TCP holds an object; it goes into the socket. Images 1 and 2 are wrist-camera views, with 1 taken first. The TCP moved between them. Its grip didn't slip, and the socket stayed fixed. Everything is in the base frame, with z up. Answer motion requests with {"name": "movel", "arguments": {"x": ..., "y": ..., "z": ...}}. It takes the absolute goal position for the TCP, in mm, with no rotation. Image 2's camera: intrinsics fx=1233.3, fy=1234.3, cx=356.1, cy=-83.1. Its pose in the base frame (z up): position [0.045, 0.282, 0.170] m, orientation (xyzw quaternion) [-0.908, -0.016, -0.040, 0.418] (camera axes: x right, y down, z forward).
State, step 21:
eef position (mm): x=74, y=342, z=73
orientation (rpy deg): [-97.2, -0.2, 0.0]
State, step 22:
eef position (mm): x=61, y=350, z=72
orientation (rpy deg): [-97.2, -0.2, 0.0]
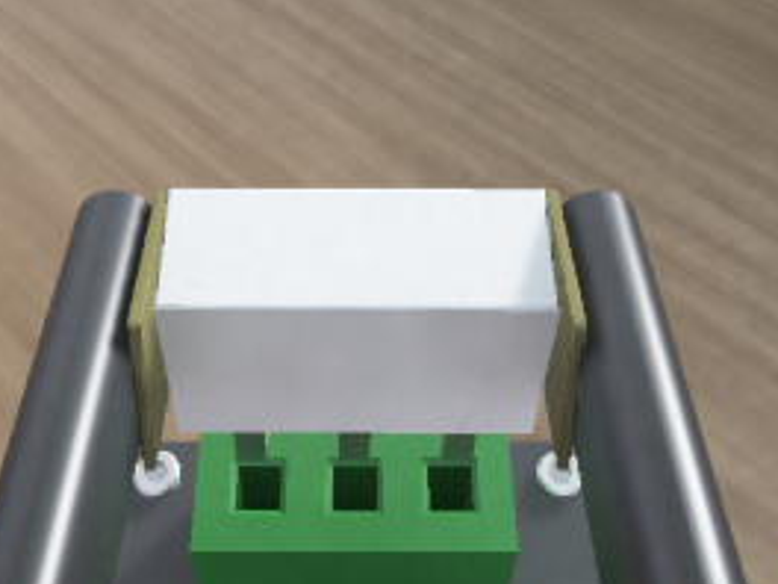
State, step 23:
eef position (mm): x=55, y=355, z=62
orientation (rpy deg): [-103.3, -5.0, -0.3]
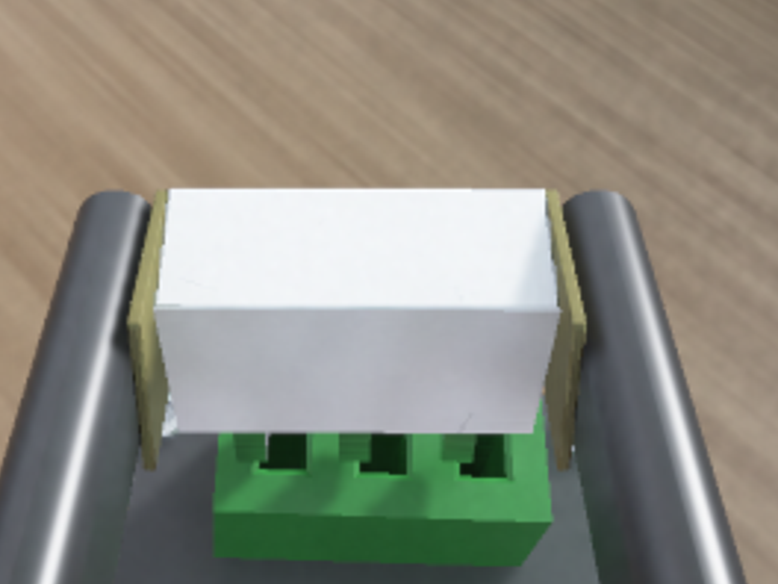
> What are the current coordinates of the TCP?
x=55, y=355, z=62
